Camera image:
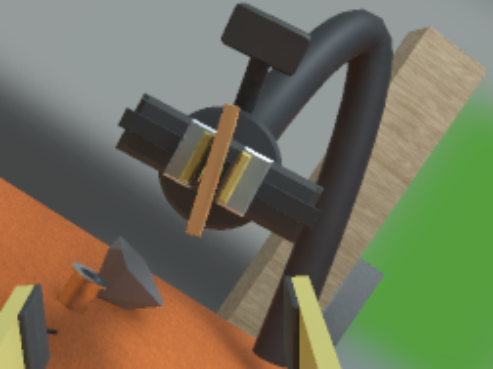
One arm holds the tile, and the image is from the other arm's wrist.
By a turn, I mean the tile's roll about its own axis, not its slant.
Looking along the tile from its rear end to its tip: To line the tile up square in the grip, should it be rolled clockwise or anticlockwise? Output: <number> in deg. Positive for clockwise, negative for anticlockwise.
-11
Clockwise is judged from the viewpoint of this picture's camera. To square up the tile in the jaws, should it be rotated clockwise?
yes
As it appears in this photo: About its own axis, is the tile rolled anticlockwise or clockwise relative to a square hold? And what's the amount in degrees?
11° anticlockwise
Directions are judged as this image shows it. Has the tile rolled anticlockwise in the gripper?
yes
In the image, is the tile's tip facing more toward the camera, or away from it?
toward
